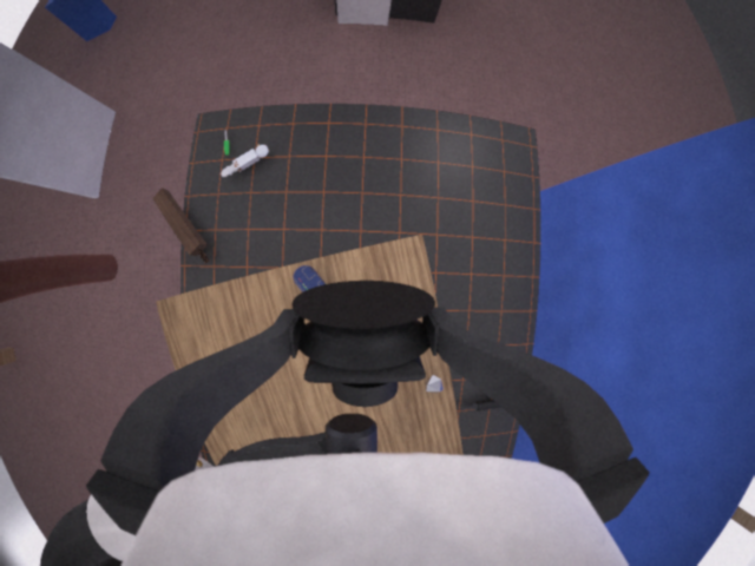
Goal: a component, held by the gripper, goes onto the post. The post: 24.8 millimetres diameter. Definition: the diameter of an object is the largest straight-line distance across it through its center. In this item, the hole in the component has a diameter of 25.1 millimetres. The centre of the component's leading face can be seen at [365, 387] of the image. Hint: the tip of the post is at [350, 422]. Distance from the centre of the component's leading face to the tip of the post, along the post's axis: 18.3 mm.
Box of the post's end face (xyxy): [328, 413, 372, 433]
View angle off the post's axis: 61.5 degrees
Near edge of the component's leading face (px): [366, 407]
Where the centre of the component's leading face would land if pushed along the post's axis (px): [366, 422]
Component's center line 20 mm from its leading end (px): [364, 349]
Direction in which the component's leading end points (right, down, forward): [0.00, 0.96, 0.27]
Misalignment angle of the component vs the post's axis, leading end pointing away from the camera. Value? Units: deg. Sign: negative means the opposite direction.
13.2
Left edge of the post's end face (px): [329, 422]
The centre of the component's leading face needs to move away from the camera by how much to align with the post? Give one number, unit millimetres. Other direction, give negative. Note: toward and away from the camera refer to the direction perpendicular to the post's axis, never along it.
0
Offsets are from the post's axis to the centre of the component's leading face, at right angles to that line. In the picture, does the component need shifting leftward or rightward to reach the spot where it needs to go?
It needs shifting leftward.
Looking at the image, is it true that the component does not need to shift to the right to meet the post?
Yes
